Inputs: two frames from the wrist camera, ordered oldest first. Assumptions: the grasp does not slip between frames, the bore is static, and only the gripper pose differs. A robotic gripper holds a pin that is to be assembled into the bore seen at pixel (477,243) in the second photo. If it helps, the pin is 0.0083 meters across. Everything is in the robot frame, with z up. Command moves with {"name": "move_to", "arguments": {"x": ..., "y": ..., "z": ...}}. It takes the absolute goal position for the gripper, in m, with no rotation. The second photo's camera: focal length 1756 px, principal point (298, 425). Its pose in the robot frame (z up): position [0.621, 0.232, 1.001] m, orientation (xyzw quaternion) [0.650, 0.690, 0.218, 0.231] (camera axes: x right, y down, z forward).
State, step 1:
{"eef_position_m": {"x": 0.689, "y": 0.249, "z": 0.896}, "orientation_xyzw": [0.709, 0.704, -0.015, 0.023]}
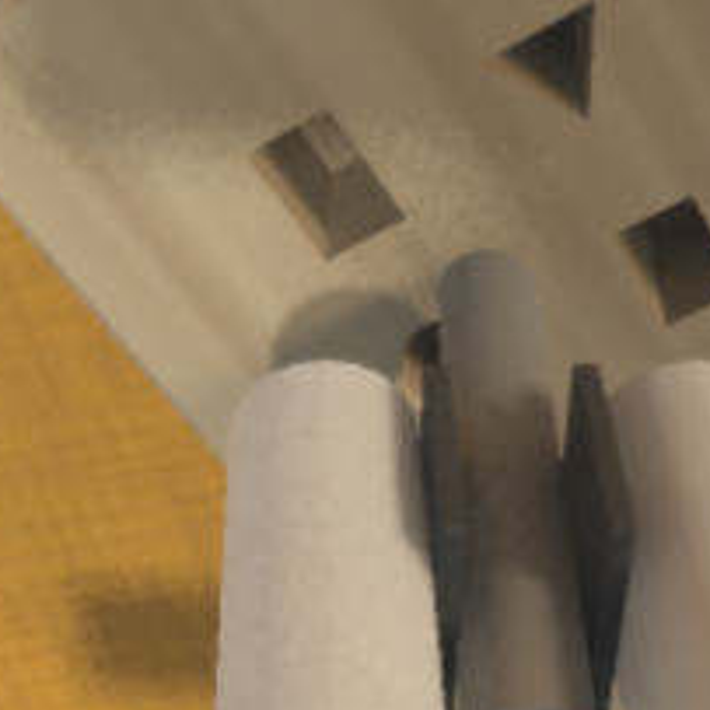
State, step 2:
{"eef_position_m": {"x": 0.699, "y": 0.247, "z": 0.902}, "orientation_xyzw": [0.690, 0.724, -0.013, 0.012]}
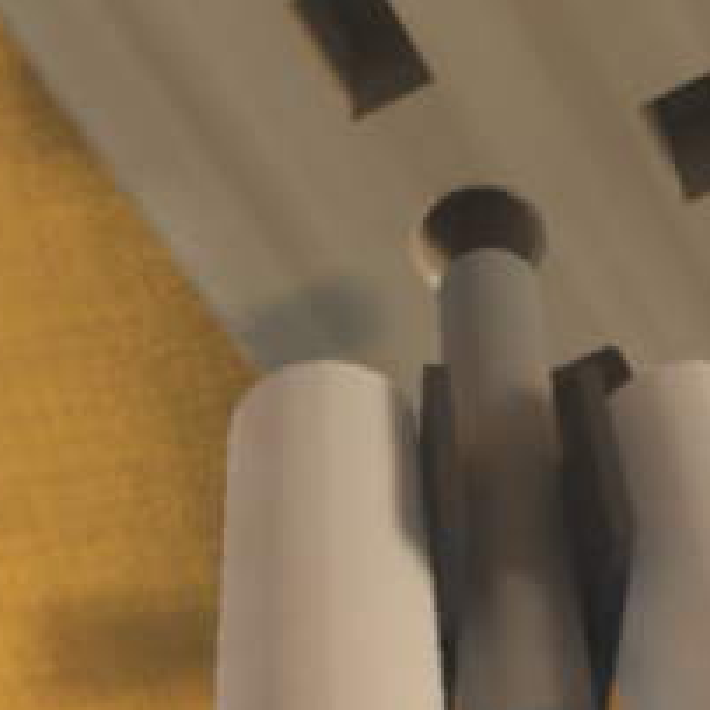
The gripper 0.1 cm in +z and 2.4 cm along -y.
{"name": "move_to", "arguments": {"x": 0.699, "y": 0.223, "z": 0.903}}

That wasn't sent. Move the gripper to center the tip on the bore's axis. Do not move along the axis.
{"name": "move_to", "arguments": {"x": 0.698, "y": 0.246, "z": 0.902}}

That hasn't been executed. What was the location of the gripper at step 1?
{"x": 0.689, "y": 0.249, "z": 0.896}

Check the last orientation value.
[0.690, 0.724, -0.013, 0.012]
